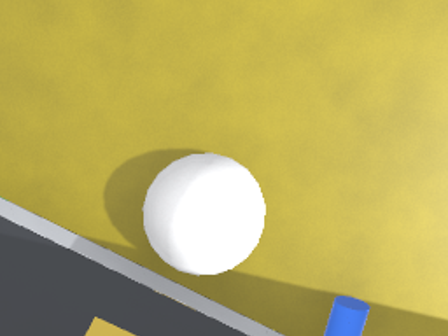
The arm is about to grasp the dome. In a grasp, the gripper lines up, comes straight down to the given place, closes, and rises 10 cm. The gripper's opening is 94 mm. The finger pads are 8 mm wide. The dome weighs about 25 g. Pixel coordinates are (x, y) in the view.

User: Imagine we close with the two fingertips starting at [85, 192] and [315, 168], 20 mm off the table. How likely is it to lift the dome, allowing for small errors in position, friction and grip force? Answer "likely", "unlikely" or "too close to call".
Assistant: unlikely
